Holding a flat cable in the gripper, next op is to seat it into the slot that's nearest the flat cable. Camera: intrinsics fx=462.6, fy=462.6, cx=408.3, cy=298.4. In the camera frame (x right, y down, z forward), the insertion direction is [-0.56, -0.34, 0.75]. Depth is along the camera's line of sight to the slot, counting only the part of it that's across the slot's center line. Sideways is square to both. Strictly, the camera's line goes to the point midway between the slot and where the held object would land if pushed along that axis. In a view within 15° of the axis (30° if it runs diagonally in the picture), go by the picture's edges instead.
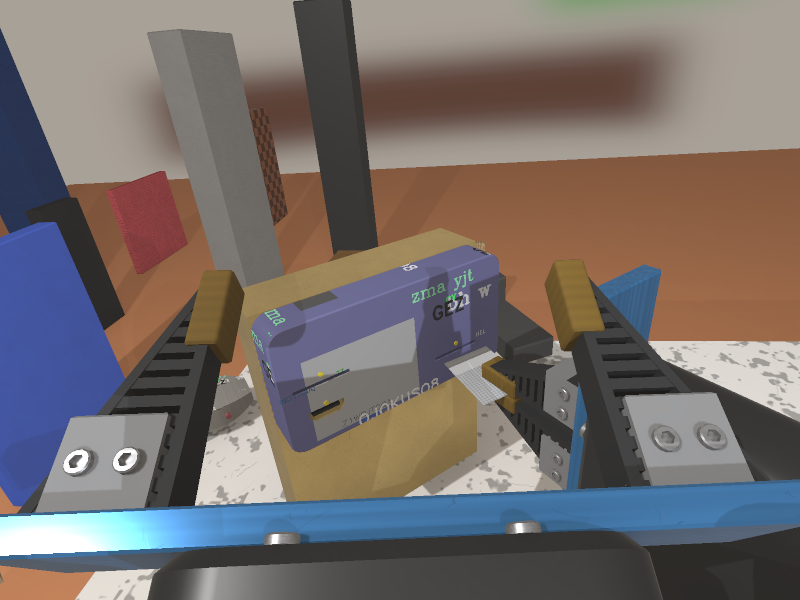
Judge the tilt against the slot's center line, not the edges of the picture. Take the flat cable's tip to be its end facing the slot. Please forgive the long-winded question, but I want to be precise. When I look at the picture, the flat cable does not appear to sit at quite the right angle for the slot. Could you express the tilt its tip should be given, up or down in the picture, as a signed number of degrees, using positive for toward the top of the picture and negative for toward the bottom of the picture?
-7°
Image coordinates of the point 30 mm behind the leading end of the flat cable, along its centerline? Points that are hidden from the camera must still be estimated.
(506, 393)
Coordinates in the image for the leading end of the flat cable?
(465, 355)
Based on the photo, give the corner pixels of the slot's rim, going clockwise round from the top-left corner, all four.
(435, 358), (475, 339), (475, 342), (436, 360)
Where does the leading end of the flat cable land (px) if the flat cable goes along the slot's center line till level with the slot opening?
(460, 351)
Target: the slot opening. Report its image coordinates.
(456, 349)
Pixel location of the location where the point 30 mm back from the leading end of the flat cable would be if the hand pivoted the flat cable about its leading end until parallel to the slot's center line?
(515, 388)
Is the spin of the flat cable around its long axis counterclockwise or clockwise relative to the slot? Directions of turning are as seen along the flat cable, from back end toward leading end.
counterclockwise
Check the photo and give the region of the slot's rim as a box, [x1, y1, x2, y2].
[435, 339, 475, 360]
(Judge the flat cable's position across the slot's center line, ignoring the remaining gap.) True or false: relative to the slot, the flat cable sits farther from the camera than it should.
True
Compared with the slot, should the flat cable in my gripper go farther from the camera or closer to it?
It should go closer to the camera.
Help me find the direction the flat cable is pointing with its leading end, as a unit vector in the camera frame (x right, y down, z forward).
[-0.43, -0.41, 0.80]
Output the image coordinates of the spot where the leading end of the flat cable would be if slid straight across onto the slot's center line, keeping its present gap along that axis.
(461, 353)
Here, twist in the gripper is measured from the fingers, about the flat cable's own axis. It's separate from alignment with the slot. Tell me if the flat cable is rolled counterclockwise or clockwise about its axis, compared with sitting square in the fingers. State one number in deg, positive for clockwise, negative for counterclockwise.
-4
